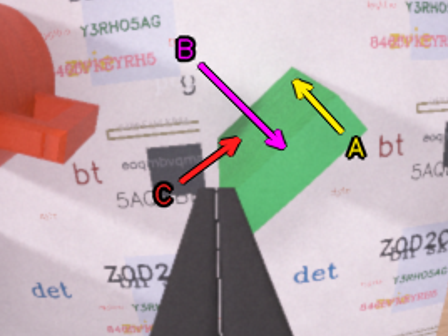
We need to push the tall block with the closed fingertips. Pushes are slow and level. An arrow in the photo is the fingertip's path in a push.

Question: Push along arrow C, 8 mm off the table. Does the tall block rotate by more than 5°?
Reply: No.
